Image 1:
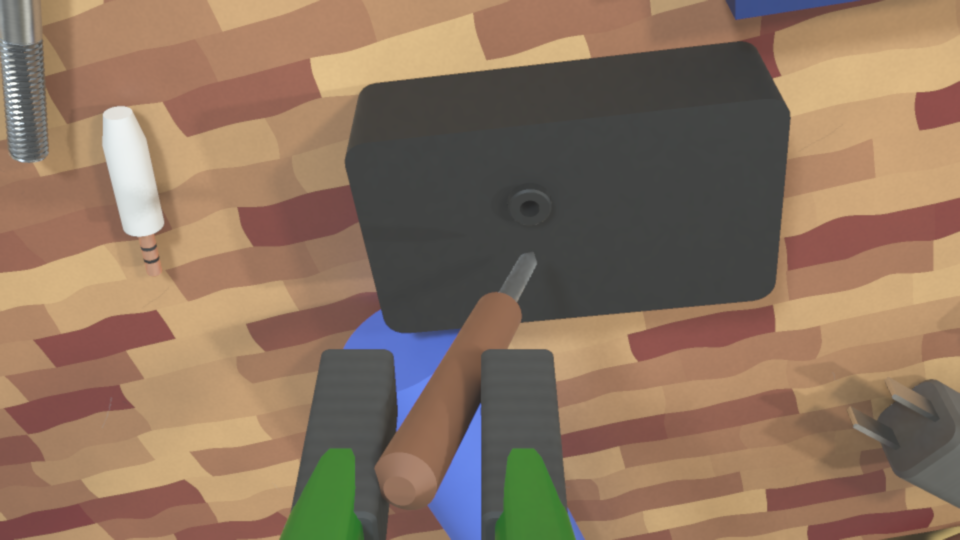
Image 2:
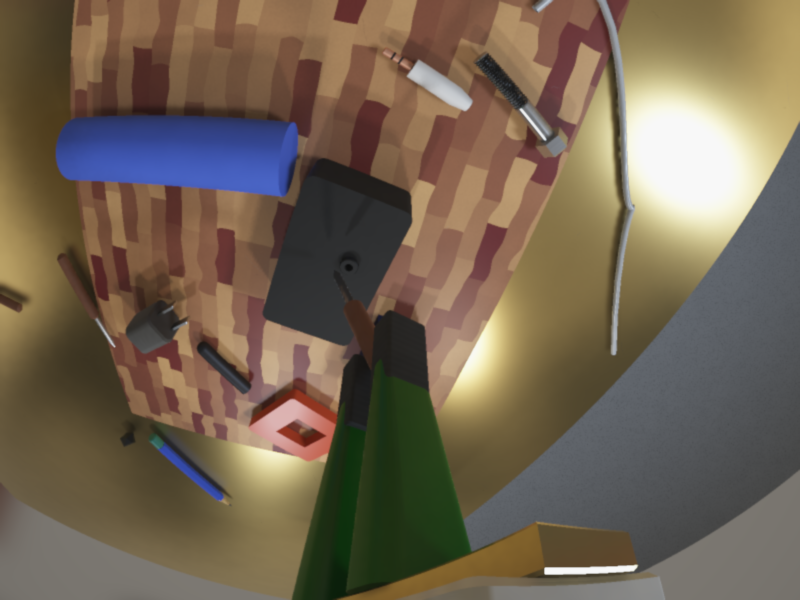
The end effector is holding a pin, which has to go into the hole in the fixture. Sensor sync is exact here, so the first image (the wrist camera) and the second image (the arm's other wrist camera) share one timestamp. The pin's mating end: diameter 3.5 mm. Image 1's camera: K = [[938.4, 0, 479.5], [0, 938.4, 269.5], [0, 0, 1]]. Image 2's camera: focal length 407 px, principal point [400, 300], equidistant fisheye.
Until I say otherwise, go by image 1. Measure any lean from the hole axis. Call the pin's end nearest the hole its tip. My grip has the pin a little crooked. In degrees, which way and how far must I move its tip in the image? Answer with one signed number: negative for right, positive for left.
12°
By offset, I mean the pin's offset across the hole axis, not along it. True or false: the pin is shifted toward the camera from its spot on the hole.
False
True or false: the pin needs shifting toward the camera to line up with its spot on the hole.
True
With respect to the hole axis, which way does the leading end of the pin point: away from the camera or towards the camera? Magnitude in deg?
18° away
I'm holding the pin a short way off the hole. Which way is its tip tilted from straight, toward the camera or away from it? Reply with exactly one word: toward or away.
away
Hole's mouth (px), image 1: [529, 208]
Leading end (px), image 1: [532, 252]
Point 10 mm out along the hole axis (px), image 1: [532, 239]
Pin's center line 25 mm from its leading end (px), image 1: [504, 302]
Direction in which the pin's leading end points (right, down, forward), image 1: [0.24, -0.35, 0.91]
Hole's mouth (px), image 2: [348, 267]
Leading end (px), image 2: [334, 270]
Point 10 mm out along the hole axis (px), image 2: [346, 280]
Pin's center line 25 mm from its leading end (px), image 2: [349, 301]
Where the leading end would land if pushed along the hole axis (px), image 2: [336, 262]
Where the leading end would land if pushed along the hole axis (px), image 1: [531, 233]
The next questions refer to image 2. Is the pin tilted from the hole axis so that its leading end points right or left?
Left
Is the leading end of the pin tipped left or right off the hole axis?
Left
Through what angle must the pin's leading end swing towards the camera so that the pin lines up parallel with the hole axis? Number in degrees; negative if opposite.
9
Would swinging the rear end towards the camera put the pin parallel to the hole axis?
No
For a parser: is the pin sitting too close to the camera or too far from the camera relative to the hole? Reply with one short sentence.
It is too close to the camera.
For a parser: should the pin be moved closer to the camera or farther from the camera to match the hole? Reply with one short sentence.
It should be moved farther from the camera.
